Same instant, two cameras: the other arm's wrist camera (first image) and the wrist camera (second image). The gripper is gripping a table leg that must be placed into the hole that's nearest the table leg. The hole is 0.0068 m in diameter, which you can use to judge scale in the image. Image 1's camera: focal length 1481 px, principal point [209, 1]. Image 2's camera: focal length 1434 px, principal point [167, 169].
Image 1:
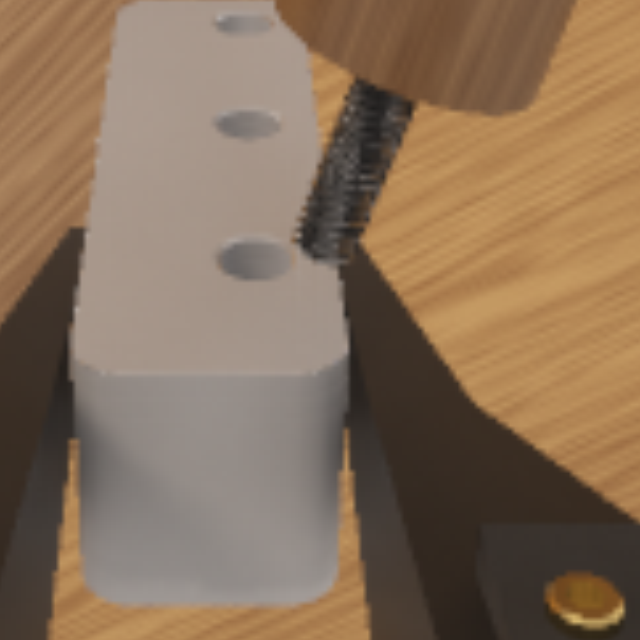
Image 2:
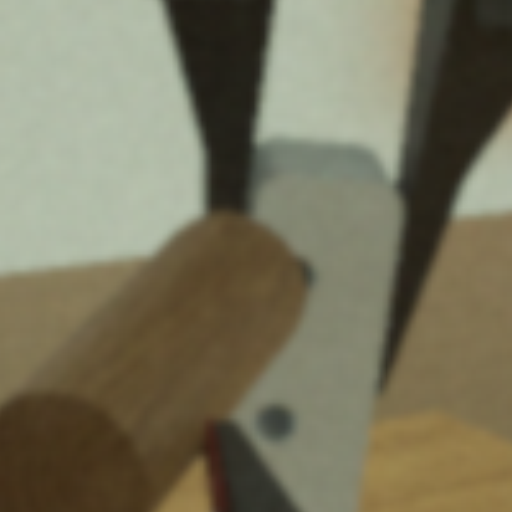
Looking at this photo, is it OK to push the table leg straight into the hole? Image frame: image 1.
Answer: No. Tilt the table leg's tail end 18° to the left and 3° toward the viewer, pivoting on its leading end. Move the table leg 5.9 mm to the left and 6.2 mm away from the viewer. Then slide it straight in.
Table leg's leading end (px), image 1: [321, 248]
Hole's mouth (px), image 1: [255, 256]
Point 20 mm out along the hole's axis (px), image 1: [258, 62]
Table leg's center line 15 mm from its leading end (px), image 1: [381, 100]
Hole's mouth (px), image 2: [293, 277]
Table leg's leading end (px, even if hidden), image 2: [266, 246]
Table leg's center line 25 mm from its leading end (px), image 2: [220, 298]
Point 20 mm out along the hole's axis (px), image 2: [302, 323]
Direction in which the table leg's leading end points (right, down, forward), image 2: [0.32, -0.25, 0.91]
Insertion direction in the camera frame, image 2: [0.02, -0.27, 0.96]
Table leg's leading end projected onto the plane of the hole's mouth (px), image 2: [264, 236]
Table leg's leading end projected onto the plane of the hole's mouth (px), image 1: [319, 298]
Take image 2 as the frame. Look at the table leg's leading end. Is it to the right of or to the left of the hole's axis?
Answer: Left
